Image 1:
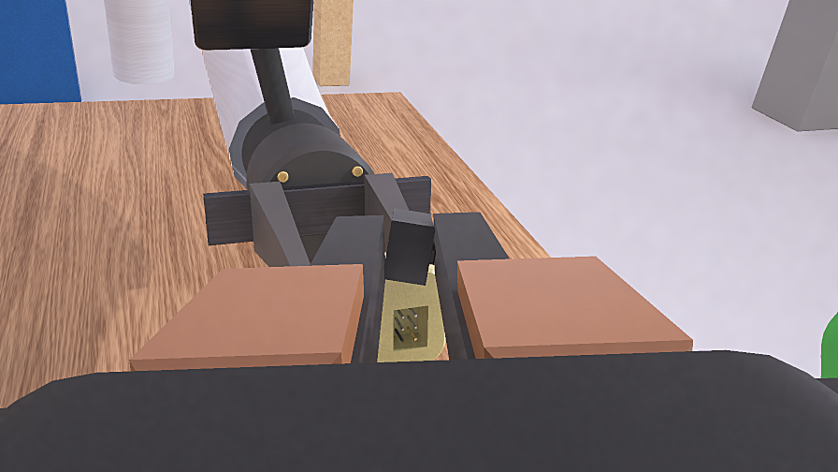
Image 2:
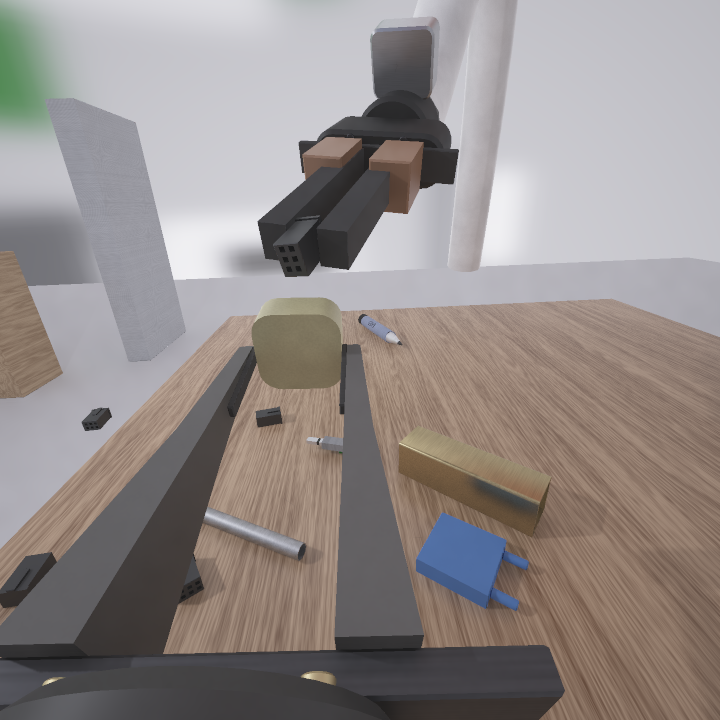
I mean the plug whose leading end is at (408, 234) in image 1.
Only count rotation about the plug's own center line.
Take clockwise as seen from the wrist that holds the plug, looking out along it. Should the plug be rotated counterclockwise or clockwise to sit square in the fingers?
counterclockwise

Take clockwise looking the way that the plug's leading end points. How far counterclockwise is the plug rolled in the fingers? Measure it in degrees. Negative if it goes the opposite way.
-11.1

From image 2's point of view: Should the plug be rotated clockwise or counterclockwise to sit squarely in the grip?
clockwise
